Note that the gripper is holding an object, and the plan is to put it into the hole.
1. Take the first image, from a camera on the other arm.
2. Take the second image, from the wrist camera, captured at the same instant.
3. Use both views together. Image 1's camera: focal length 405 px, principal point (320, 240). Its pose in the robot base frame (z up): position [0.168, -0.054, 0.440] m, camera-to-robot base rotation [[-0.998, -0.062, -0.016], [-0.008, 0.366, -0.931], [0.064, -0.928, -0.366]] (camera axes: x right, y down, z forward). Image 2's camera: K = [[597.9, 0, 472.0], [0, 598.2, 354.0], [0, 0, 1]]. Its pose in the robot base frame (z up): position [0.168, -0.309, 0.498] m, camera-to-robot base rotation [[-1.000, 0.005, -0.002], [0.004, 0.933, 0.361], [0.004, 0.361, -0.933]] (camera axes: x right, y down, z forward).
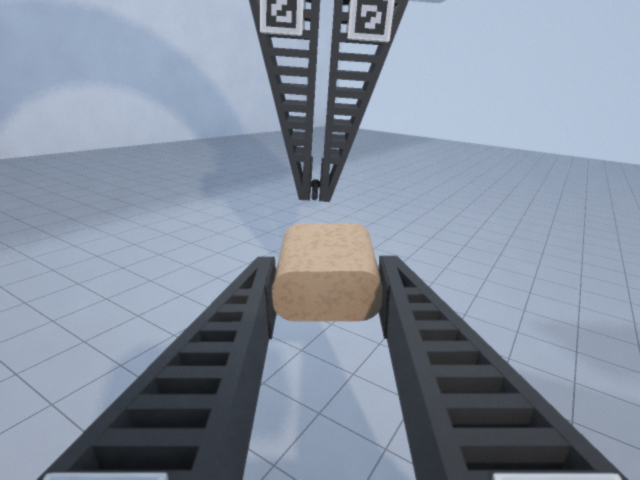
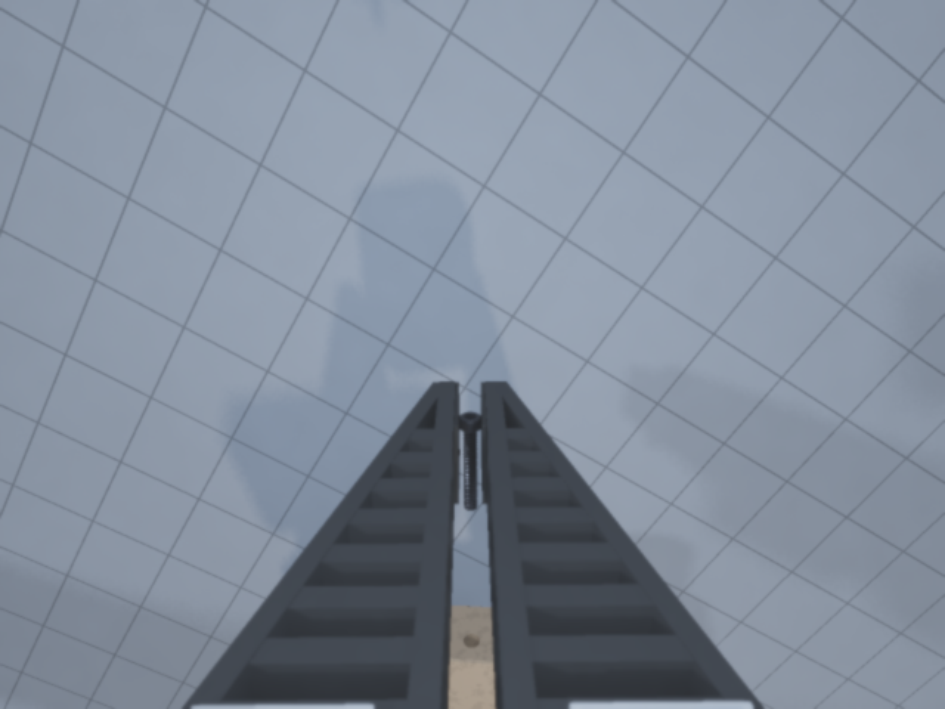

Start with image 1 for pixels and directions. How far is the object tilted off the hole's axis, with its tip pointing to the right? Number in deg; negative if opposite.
0
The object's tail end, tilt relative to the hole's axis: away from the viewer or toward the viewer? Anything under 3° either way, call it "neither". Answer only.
neither
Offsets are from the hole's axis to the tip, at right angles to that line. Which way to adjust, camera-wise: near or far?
Far.
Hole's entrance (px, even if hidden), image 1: (311, 237)
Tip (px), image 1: (314, 197)
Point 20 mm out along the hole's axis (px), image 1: (313, 217)
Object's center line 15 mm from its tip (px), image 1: (315, 187)
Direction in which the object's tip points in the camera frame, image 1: [-0.01, 0.42, -0.91]
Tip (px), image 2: (470, 507)
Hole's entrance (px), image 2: (471, 640)
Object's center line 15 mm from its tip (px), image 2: (470, 448)
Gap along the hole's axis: 41.6 mm
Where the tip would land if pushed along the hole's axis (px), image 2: (471, 644)
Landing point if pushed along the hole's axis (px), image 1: (311, 234)
